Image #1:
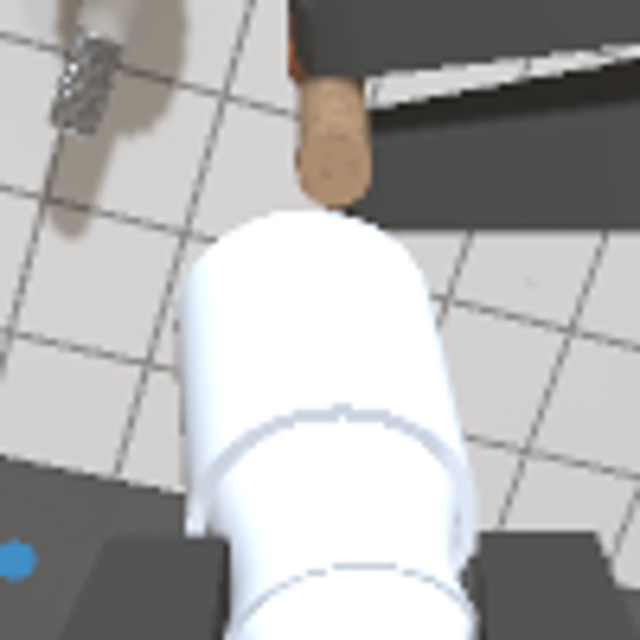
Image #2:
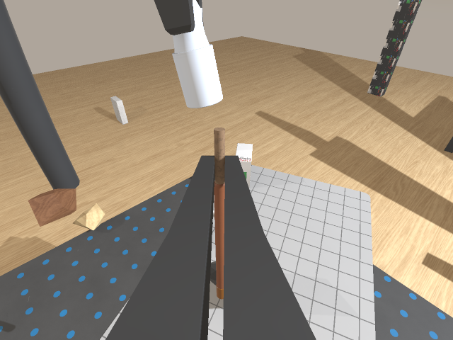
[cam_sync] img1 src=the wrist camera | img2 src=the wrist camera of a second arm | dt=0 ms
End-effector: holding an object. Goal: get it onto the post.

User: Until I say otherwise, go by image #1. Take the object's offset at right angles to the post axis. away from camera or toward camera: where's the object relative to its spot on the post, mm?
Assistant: away from camera, 6.7 mm

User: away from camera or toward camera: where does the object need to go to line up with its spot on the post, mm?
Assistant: toward camera, 6.7 mm

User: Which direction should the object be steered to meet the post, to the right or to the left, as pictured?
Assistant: It should be steered to the right.

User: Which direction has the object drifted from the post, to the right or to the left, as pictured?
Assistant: It has drifted to the left.

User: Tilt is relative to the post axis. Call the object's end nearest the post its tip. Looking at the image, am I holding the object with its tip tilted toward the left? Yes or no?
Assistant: Yes

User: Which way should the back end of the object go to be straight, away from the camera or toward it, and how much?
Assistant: Toward the camera, 10.8 degrees.

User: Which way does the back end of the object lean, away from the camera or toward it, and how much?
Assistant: Away from the camera, 10.8 degrees.

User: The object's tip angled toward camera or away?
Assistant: toward
